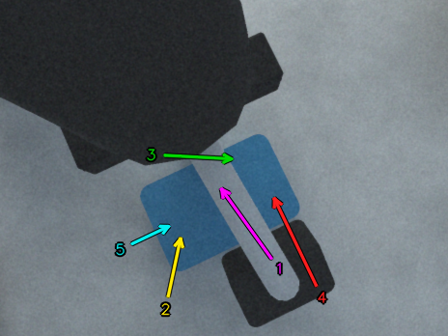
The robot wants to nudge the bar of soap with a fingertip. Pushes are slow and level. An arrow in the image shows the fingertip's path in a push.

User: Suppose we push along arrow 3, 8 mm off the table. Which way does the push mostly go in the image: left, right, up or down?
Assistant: right

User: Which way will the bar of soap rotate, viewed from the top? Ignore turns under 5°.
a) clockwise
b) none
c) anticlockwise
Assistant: a
